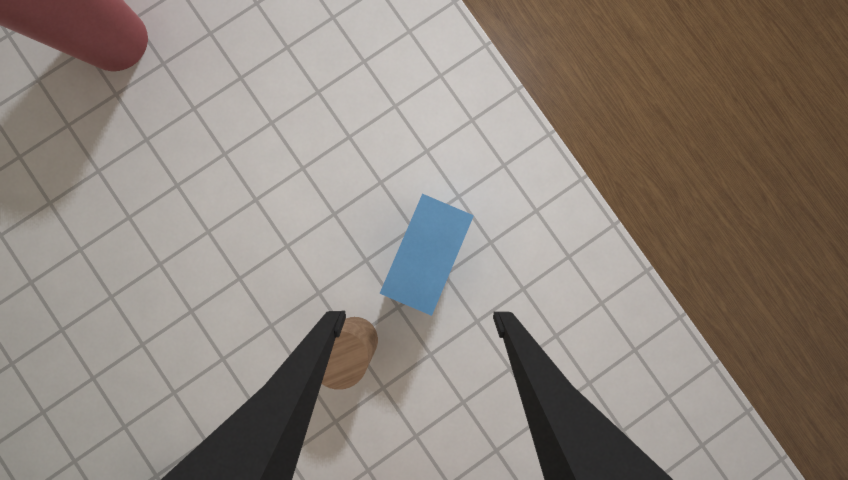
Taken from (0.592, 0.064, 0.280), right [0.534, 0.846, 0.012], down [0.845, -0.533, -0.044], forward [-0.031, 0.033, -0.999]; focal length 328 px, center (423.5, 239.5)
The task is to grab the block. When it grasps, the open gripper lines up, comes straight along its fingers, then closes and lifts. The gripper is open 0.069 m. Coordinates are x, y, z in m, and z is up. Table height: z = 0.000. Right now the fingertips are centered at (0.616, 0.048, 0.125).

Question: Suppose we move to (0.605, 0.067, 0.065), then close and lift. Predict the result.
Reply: The fingers miss it, and close on air.

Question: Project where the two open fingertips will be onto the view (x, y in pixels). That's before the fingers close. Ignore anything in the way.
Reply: (382, 267) and (487, 268)

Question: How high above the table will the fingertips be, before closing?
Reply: 0.065 m

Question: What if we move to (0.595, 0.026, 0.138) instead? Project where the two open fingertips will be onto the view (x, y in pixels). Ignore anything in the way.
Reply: (269, 305) and (430, 306)

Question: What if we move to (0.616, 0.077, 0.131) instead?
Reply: (397, 282) and (549, 282)

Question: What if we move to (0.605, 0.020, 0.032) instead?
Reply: (333, 300) and (426, 300)

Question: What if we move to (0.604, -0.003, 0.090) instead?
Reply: (271, 335) and (392, 335)
